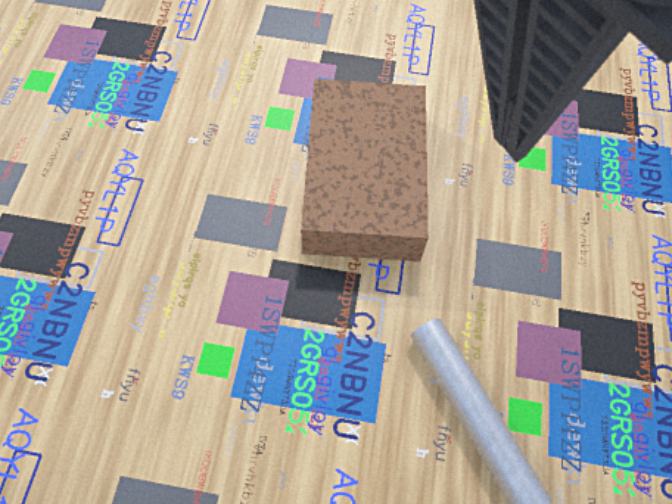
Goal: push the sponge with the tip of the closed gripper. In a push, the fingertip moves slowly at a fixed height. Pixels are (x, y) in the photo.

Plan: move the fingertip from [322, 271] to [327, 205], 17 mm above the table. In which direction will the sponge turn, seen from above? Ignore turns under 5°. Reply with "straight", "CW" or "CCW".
CW
